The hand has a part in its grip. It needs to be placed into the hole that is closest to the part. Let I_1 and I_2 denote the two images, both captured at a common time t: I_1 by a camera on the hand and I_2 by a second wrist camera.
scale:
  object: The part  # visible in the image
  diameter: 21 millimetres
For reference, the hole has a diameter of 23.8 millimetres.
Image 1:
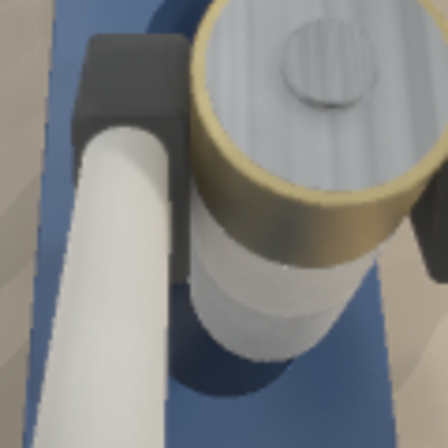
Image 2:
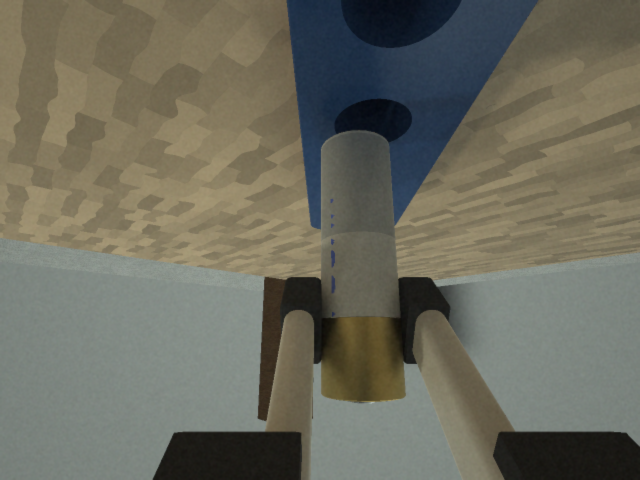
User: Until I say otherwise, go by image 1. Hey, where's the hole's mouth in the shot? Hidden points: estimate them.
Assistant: (223, 305)

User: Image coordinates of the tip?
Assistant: (265, 278)

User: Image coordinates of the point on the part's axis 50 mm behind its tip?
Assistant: (302, 156)

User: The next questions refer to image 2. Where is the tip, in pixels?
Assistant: (354, 149)

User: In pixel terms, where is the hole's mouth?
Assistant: (372, 125)

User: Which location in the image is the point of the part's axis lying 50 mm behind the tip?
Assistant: (360, 314)

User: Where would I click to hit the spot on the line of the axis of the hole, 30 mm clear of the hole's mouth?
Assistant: (377, 215)

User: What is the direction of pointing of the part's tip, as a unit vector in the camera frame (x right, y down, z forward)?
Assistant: [0.00, -0.96, 0.29]

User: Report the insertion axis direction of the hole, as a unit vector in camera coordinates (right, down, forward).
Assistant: [0.00, -0.96, 0.29]

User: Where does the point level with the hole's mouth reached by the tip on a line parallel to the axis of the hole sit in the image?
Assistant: (354, 129)

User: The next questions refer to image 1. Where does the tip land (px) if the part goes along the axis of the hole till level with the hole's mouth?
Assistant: (262, 290)

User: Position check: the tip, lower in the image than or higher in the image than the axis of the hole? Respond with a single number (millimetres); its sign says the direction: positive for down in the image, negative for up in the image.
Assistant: -2

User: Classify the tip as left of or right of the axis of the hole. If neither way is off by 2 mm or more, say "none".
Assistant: Right

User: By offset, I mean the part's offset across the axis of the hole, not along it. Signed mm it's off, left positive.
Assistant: -6 mm

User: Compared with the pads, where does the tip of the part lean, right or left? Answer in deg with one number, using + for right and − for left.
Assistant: 0.0
